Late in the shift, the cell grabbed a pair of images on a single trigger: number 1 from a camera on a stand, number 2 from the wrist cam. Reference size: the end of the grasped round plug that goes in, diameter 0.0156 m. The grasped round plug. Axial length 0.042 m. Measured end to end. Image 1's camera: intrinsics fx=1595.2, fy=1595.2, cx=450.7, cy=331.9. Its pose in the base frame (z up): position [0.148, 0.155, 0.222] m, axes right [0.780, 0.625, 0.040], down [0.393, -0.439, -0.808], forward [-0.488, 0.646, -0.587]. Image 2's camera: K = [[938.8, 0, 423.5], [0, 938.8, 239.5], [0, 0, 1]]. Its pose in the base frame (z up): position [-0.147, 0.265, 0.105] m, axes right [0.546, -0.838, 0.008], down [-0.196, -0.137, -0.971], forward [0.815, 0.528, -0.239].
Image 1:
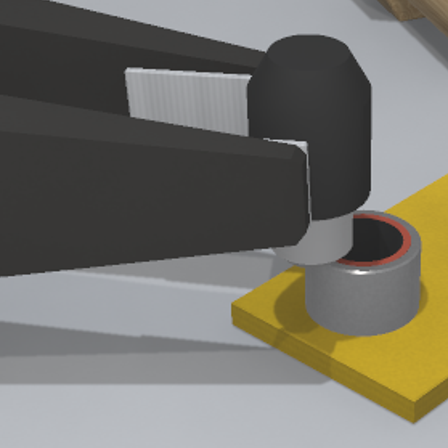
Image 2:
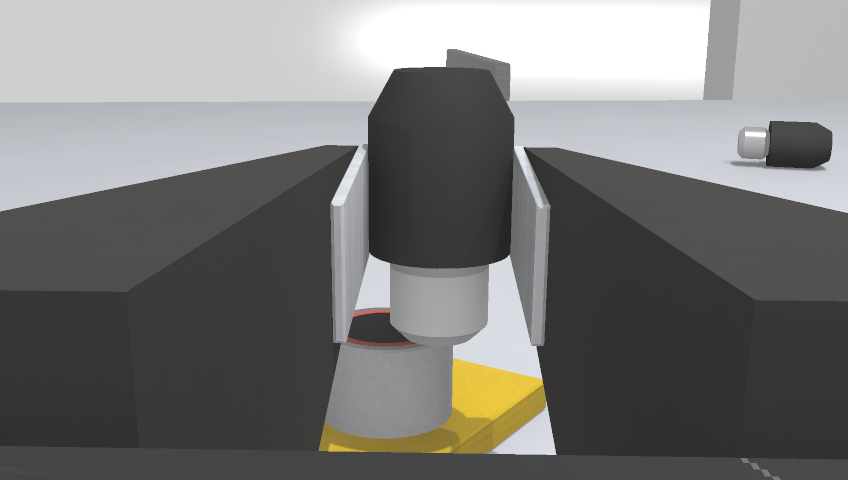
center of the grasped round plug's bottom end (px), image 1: (311, 252)
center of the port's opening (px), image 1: (362, 239)
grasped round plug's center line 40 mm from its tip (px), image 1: (308, 61)
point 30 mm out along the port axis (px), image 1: (364, 102)
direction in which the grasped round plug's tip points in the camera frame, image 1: [-0.04, 0.81, 0.59]
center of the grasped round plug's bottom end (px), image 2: (438, 334)
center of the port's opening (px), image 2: (385, 327)
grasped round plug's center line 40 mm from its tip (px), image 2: (441, 81)
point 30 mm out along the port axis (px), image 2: (385, 151)
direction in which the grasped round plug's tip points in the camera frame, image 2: [-0.01, 0.97, 0.24]
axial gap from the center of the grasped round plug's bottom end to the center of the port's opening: 2 mm
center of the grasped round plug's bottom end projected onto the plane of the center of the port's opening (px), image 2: (438, 345)
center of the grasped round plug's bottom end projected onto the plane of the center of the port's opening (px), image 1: (311, 260)

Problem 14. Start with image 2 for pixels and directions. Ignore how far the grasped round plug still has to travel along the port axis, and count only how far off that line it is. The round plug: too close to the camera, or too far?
Too close

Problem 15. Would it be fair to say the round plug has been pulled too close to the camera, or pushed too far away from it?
pulled
